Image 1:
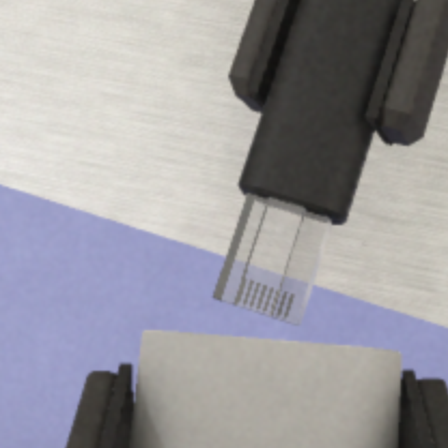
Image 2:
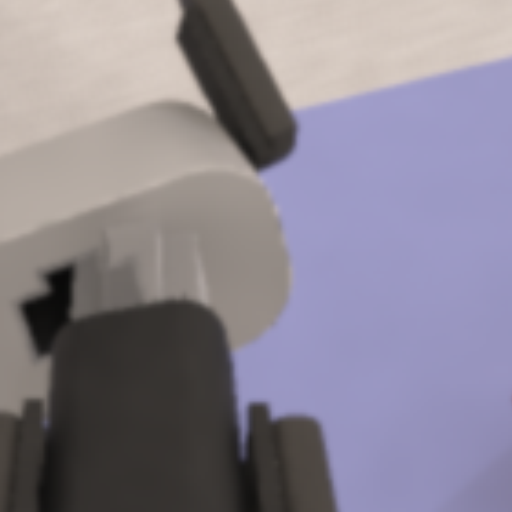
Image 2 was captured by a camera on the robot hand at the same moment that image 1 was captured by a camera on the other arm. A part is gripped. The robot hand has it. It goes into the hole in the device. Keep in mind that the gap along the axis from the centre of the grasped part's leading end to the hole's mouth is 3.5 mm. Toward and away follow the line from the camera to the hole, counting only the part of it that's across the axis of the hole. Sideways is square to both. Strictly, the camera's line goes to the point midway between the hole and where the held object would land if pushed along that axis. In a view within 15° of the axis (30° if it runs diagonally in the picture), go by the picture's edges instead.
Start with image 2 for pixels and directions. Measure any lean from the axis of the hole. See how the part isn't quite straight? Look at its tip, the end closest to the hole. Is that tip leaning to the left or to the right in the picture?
Right
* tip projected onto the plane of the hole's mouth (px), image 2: (132, 252)
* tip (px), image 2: (141, 269)
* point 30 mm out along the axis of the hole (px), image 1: (317, 135)
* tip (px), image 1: (256, 312)

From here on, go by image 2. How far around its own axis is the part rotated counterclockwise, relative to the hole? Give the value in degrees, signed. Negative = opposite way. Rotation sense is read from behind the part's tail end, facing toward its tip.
-3

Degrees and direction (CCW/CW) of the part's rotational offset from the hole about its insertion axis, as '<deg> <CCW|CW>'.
3 CW
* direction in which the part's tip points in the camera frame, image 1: [-0.31, 0.93, -0.19]
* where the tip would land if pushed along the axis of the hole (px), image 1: (254, 339)
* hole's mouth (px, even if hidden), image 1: (303, 344)
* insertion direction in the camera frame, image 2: [-0.25, -0.38, 0.89]
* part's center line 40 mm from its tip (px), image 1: (344, 42)
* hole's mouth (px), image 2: (84, 310)

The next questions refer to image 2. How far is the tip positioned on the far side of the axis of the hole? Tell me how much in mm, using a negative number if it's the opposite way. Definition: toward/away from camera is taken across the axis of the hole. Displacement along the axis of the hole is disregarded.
-4

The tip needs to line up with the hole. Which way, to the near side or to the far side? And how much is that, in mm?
far side, 4 mm

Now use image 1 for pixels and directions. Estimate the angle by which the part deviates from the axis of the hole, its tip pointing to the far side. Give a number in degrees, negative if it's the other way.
3

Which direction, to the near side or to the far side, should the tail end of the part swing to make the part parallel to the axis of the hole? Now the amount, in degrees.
far side, 3 degrees
